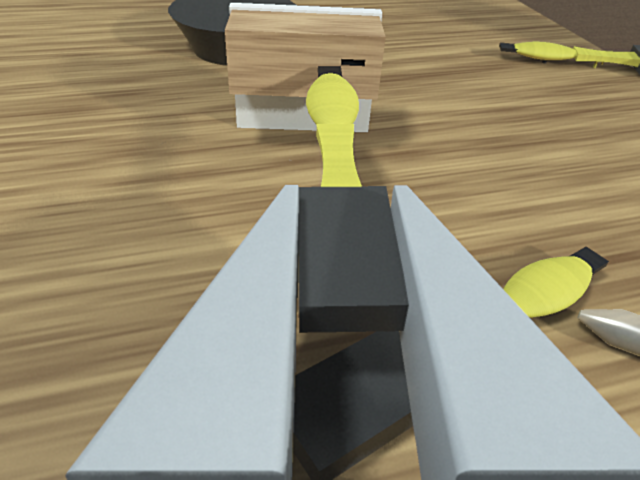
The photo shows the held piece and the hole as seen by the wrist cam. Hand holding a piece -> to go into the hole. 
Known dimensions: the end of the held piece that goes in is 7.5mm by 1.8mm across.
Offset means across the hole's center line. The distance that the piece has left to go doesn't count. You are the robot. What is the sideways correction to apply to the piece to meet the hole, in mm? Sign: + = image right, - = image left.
+7.8 mm
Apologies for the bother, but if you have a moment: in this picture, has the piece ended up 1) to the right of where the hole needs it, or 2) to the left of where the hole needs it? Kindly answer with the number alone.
2
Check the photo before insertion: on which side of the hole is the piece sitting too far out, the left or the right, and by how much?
The left, 7.8 mm
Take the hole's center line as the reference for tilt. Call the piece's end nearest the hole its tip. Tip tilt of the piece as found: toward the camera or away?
As found, the tip is tilted 2° toward the camera.
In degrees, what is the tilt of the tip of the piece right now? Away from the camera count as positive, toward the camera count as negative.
-2°
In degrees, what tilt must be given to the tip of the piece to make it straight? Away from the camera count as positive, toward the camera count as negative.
+2°
